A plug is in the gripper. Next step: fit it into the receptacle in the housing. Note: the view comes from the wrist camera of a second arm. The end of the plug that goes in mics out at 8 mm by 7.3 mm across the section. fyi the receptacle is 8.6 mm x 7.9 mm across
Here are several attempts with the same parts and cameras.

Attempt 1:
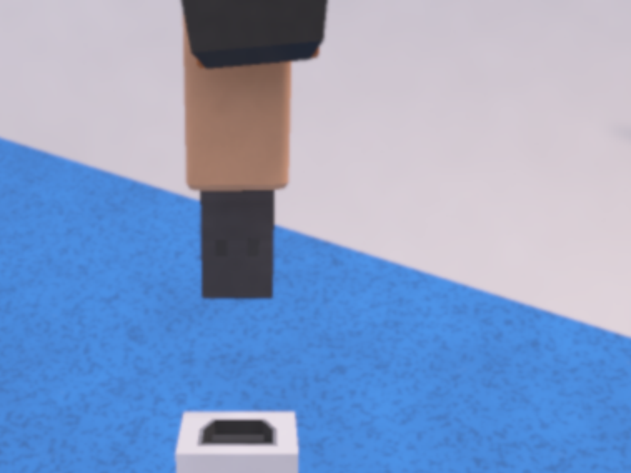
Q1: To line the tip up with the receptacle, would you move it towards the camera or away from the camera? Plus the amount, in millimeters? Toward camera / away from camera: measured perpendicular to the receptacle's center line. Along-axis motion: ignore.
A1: 0.0 mm

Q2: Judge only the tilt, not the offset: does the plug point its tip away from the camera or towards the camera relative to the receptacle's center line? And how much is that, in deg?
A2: 0°
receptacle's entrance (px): (237, 432)
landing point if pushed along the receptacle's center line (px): (238, 431)

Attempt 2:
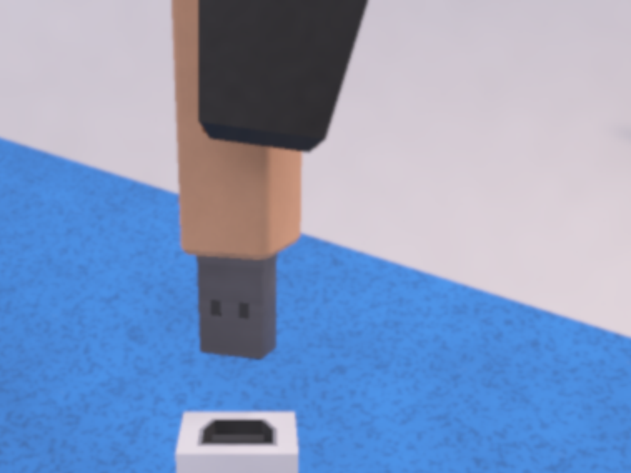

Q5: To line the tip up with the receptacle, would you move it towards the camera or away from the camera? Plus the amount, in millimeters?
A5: towards, 1.4 mm

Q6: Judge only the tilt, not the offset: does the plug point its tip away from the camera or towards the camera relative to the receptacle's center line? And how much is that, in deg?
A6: away, 1°
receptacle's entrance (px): (237, 432)
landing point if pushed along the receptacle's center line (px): (243, 427)

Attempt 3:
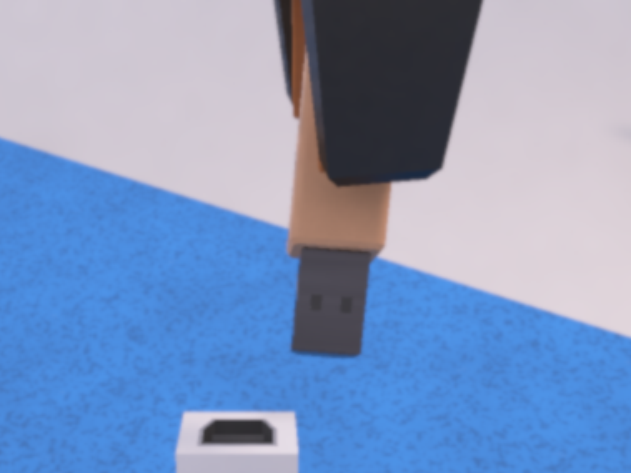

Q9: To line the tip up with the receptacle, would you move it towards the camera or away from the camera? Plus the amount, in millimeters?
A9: towards, 2.4 mm

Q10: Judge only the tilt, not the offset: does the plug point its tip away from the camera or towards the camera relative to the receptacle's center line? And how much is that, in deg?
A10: towards, 21°
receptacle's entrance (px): (237, 432)
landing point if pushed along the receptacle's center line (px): (320, 425)

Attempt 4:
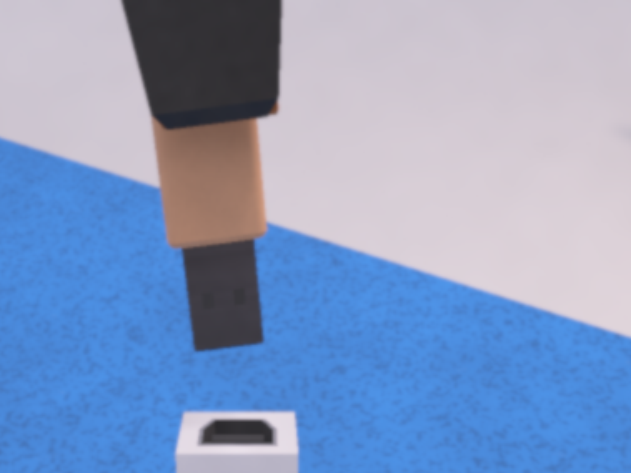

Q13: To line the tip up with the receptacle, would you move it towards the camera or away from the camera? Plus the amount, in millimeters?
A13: away, 0.6 mm

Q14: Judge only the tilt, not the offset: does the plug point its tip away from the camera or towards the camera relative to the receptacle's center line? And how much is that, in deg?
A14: towards, 3°
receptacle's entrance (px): (237, 432)
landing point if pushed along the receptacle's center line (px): (228, 433)

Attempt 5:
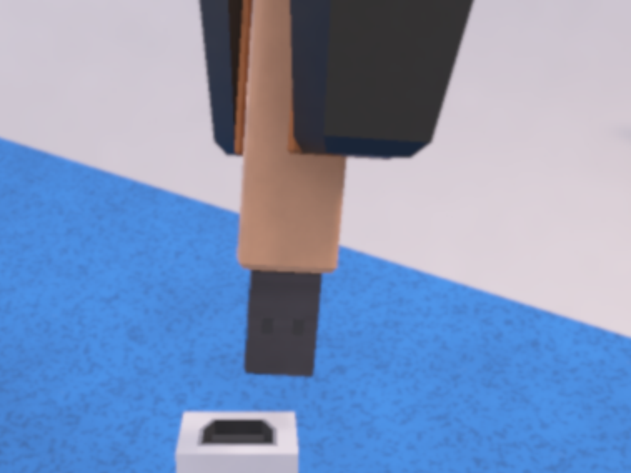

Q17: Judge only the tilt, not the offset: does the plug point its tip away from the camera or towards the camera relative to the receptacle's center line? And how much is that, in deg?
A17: towards, 8°
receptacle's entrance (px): (237, 432)
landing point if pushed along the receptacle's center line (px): (275, 431)

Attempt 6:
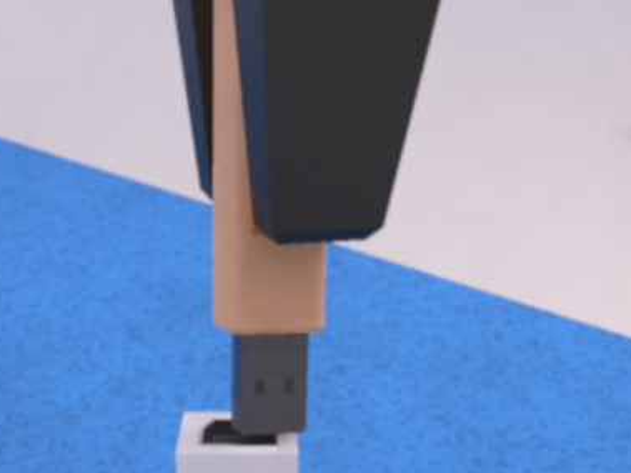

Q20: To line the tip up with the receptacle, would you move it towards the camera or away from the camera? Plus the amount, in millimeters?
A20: away, 0.9 mm

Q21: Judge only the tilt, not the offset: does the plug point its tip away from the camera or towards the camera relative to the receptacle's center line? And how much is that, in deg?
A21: towards, 10°
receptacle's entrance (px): (237, 432)
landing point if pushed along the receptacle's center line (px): (264, 434)

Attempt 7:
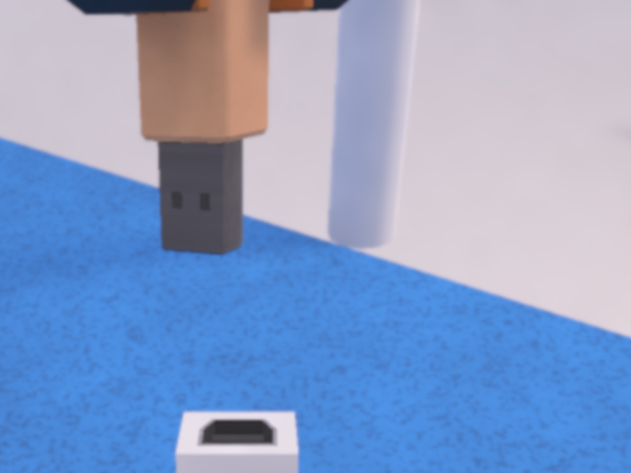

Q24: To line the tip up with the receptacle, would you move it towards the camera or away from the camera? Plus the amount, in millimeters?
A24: towards, 2.5 mm

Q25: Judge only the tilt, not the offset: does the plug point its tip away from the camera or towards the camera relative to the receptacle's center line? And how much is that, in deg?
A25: 0°
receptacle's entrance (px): (237, 432)
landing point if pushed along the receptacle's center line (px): (209, 424)

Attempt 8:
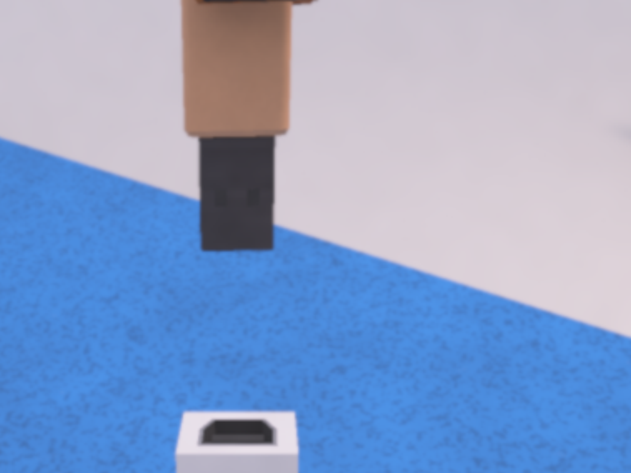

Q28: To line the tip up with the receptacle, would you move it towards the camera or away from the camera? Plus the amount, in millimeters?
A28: 0.0 mm

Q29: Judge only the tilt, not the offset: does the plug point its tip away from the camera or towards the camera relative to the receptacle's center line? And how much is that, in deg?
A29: 0°
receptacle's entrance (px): (237, 432)
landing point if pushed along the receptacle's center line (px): (237, 432)
